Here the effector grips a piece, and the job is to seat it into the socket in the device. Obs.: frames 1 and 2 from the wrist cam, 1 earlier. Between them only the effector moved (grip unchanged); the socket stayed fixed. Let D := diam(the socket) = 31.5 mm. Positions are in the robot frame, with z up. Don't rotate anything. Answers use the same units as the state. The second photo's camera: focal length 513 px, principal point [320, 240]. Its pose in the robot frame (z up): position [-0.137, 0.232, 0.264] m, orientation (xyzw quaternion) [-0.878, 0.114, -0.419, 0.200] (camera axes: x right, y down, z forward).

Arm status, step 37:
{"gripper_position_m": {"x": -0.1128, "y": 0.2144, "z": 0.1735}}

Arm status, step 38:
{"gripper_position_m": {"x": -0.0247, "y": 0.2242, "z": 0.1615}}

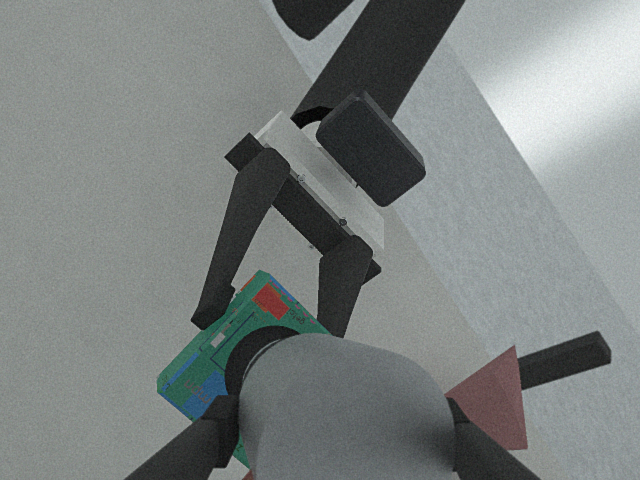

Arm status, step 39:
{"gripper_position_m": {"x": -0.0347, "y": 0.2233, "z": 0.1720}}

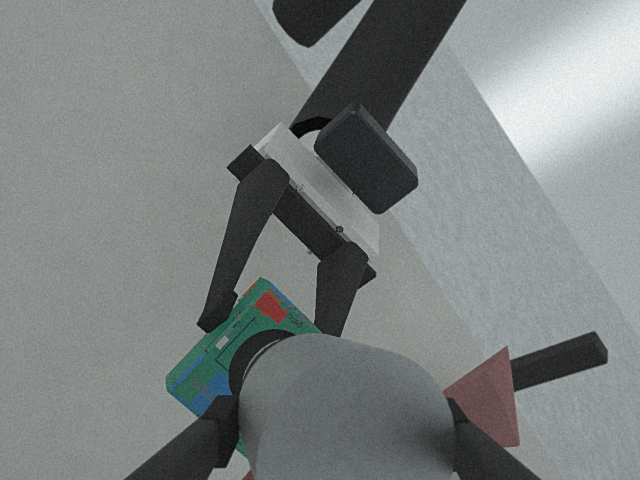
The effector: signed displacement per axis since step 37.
{"x": 0.0781, "y": 0.0089, "z": -0.0015}
